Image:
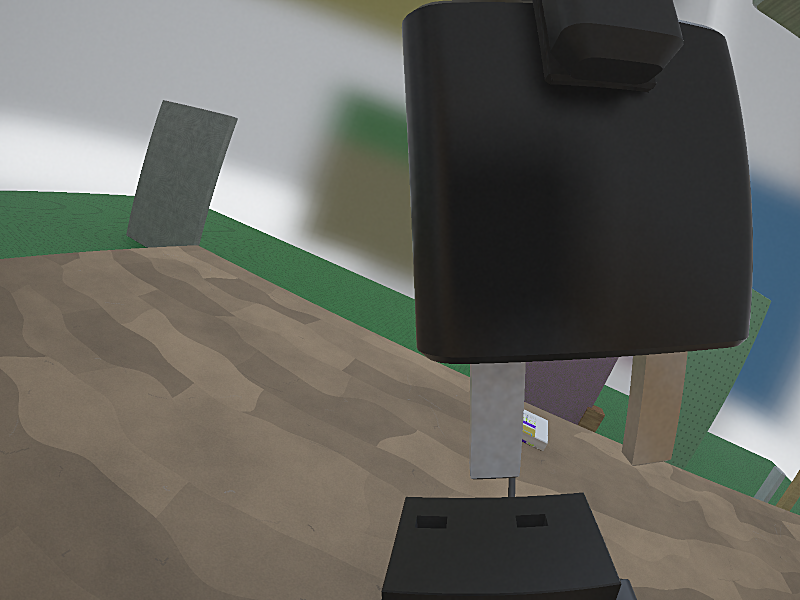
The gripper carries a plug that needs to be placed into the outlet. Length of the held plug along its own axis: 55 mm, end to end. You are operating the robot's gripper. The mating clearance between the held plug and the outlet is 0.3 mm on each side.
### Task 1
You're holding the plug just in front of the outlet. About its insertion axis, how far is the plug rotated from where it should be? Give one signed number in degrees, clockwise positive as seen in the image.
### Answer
-2.0°
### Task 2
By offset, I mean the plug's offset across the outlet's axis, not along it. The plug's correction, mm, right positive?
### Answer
-15 mm
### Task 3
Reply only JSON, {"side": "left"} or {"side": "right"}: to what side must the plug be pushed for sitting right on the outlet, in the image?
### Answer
{"side": "left"}
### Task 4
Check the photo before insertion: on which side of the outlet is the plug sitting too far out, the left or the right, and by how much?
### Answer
The right, 15 mm
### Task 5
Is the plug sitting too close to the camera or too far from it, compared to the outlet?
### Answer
Too close
